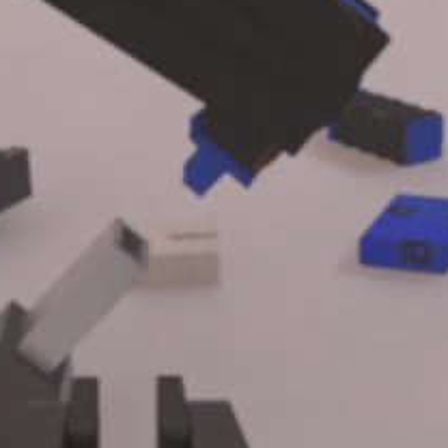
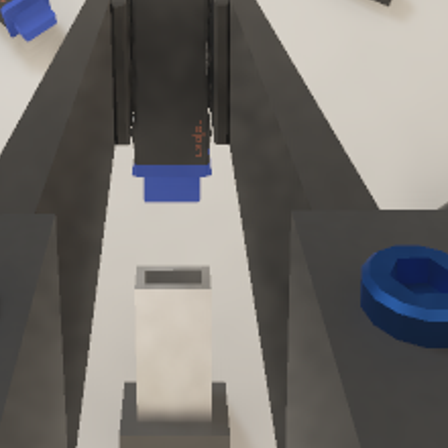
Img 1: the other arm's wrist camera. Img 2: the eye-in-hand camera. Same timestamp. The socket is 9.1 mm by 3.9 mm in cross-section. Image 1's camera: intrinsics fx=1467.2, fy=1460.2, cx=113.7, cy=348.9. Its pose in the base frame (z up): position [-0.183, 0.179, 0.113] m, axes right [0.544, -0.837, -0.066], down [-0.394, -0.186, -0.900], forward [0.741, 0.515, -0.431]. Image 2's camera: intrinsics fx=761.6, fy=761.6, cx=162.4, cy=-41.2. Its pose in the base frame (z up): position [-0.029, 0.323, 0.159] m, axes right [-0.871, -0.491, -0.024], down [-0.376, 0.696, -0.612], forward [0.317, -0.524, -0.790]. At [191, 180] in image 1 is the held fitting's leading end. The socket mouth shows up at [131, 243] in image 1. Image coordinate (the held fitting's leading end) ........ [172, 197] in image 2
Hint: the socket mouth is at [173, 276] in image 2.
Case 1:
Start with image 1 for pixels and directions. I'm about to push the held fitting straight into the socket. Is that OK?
Yes. It's lined up and straight, so push it straight in.
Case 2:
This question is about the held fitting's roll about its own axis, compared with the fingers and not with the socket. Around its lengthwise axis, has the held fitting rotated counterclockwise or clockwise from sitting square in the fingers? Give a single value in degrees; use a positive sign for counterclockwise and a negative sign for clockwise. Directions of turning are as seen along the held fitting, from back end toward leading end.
-0.7
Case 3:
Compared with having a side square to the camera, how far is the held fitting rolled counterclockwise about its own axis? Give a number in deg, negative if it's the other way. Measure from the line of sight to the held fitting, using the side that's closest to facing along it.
12.3
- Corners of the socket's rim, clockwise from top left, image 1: [123, 224], [143, 240], [140, 263], [120, 246]
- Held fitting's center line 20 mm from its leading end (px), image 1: [285, 82]
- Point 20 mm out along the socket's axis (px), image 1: [221, 149]
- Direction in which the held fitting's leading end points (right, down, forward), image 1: [-0.65, 0.66, 0.37]
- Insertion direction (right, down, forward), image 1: [-0.65, 0.67, 0.37]
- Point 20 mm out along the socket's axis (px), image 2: [171, 158]
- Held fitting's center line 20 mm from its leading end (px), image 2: [171, 74]
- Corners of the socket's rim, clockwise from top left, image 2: [145, 270], [201, 270], [201, 283], [144, 283]
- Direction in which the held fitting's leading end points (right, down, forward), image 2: [0.01, 0.99, 0.14]
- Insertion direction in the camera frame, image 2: [0.01, 0.99, 0.14]
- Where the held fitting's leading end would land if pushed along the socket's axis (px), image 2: [173, 276]
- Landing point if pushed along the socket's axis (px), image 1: [132, 243]
